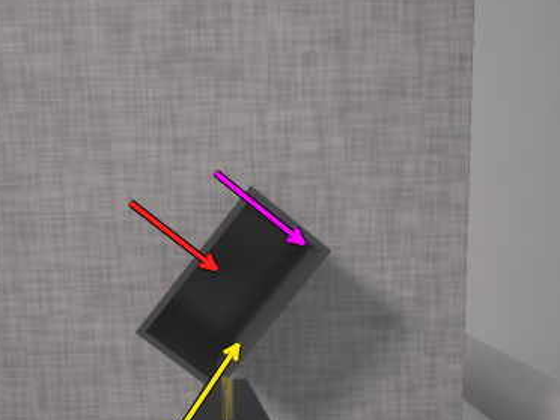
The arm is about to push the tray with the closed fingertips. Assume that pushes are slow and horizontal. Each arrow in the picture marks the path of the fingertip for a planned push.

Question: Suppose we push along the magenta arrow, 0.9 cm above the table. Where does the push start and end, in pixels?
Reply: From (217, 174) to (302, 242)

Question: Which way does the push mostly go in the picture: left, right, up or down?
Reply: right

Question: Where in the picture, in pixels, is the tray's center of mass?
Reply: (232, 282)

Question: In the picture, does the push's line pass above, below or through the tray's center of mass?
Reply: Above it

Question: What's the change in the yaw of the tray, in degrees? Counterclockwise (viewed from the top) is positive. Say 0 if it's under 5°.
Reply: -46
